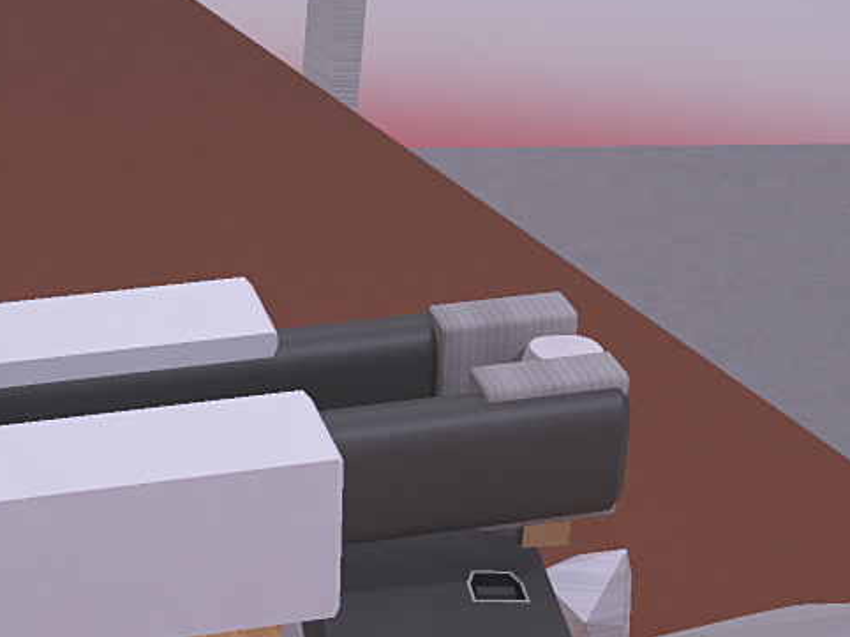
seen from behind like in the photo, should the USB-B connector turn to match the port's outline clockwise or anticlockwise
clockwise

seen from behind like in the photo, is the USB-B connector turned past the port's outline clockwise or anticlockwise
anticlockwise

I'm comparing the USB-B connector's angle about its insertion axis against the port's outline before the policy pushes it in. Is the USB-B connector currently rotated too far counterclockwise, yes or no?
Yes.

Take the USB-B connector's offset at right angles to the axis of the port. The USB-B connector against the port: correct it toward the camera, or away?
toward the camera

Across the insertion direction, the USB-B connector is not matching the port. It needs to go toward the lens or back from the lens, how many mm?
Toward the lens, 8.9 mm.

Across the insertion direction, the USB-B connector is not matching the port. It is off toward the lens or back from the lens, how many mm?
Back from the lens, 8.9 mm.

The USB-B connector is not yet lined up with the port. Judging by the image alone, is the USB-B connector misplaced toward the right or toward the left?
Toward the right

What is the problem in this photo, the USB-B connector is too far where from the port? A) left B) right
B
